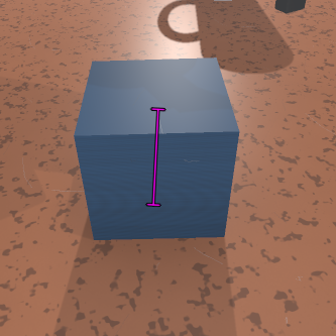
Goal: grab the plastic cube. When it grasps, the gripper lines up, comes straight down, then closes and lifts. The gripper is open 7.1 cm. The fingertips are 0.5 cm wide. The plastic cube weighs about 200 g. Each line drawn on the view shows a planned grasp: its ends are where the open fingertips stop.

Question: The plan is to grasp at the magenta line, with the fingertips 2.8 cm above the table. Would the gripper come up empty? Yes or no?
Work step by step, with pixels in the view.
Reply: Open fingertips: (153, 204) and (158, 109)
Way in: clear.
The fingers overlap it by 3.2 cm from their tips.
Width at the pads: 6.0 cm
Once gripped, the pads press on it head-on.
Weight: about 200 g
Center of mass: (156, 146), 0.1 cm horizontally from the middle of where it's gripped
The pads can hold that.
Answer: No
